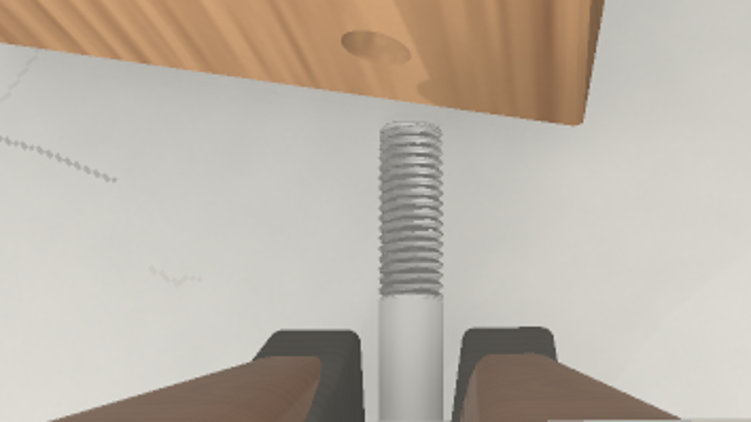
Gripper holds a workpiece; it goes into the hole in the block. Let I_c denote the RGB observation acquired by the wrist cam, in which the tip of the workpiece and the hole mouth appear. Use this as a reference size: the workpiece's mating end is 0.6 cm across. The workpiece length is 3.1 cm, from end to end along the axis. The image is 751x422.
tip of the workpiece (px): (410, 130)
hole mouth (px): (376, 48)
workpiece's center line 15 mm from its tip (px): (410, 290)
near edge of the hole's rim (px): (378, 32)
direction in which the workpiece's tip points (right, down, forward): [-0.01, -0.99, 0.13]
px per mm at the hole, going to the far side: 4.9
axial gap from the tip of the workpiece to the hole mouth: 5.4 mm
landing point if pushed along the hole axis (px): (422, 77)
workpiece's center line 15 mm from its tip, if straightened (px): (378, 285)
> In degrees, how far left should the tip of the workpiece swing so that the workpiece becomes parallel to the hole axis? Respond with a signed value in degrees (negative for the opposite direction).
-11
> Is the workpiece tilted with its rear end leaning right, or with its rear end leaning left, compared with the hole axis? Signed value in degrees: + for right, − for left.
11
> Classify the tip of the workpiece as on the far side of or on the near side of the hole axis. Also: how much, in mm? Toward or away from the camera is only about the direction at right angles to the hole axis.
3.5 mm to the far side
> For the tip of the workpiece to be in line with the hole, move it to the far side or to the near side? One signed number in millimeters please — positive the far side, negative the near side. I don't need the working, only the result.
-3.5
